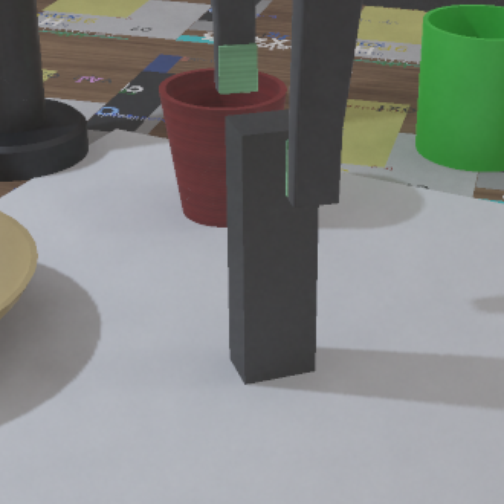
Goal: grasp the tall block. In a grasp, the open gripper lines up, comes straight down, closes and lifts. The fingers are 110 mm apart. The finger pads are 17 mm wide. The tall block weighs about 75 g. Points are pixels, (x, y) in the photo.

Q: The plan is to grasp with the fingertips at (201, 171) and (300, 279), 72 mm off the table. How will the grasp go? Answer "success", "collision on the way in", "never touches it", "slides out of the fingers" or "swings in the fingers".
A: success
